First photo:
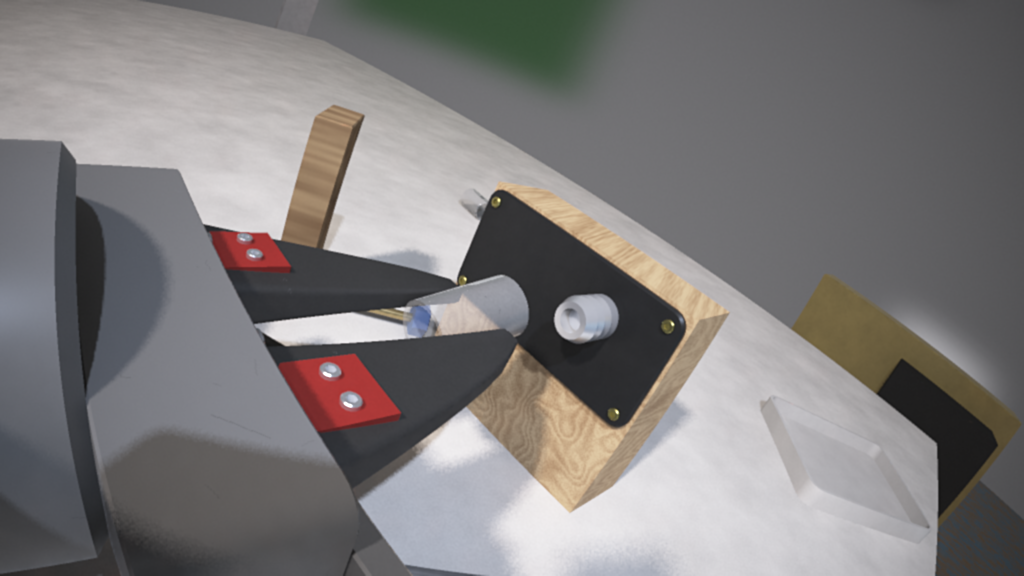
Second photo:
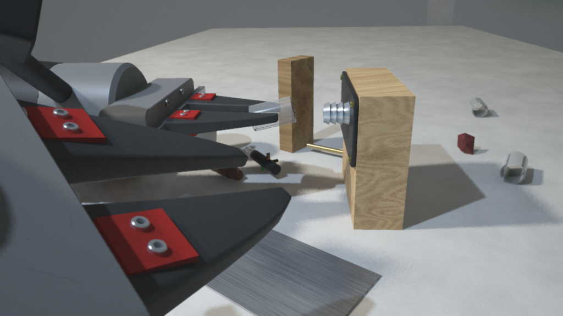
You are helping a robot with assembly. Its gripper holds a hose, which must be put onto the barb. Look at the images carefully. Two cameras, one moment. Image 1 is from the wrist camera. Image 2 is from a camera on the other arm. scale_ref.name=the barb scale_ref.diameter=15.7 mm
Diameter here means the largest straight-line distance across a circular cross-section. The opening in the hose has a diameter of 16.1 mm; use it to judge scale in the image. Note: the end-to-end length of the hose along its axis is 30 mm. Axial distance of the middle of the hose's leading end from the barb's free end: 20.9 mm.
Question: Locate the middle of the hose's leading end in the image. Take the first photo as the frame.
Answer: [506, 305]
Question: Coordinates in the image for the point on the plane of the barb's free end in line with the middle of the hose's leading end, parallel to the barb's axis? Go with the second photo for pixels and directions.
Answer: [322, 108]
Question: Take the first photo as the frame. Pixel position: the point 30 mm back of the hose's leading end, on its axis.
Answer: [423, 334]
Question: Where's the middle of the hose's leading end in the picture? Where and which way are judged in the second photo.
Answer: [293, 109]
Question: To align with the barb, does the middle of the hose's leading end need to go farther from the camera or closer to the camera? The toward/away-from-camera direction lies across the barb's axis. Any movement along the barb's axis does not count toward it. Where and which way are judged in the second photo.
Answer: closer
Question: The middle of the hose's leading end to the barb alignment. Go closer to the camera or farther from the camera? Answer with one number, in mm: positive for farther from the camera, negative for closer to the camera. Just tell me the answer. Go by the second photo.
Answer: -9.5
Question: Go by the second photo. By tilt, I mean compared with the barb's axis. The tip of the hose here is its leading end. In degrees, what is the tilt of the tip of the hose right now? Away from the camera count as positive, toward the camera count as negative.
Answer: -3°
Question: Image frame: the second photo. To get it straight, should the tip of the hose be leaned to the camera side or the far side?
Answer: Lean it 3° to the far side.
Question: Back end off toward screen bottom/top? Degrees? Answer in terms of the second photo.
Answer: Toward screen bottom, 13°
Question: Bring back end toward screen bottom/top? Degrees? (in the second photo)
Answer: Toward screen top, 13°
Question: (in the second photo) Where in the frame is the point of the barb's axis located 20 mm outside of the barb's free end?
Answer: [294, 113]
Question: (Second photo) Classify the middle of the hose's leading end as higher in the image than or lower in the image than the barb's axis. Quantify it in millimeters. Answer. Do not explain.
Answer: higher, 3.1 mm
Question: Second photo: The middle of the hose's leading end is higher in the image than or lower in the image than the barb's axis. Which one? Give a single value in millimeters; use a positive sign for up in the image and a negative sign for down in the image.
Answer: 3.1
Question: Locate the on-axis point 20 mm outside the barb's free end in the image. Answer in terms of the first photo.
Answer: [530, 326]
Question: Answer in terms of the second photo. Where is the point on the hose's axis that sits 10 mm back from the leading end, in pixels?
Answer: [279, 112]
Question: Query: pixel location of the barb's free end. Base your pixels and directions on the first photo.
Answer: [570, 320]
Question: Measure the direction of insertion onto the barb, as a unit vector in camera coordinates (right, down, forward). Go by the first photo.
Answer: [0.66, -0.03, 0.75]
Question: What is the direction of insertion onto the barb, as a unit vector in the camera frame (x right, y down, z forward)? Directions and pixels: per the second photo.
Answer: [1.00, 0.00, -0.05]
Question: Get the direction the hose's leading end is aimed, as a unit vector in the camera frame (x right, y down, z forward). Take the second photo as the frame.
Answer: [0.97, -0.22, -0.12]
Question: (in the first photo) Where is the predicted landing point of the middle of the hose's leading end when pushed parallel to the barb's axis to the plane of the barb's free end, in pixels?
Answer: [549, 302]
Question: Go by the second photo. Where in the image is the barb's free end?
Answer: [323, 113]
